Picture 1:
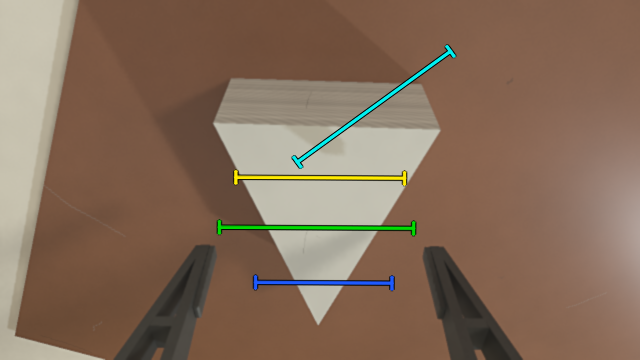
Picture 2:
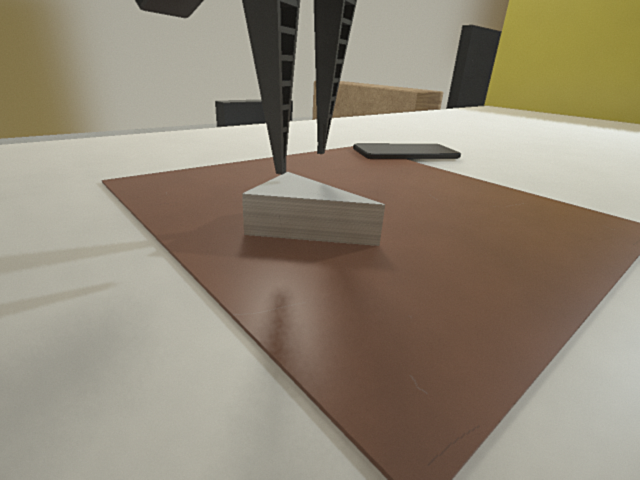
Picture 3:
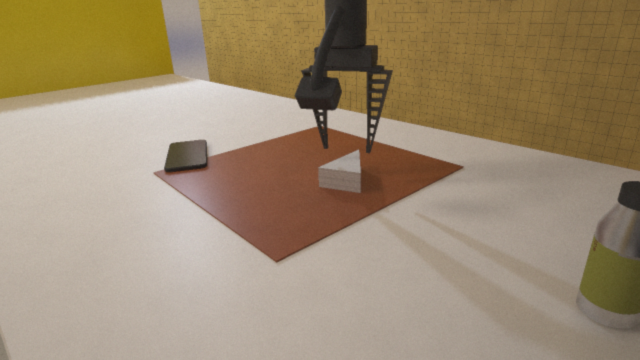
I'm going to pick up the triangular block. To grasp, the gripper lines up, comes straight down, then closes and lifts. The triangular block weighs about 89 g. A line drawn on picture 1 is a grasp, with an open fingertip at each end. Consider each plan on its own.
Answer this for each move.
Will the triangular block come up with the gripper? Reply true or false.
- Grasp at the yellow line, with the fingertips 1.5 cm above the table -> true
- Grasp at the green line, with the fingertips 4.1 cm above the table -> false
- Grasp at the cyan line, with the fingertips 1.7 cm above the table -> false
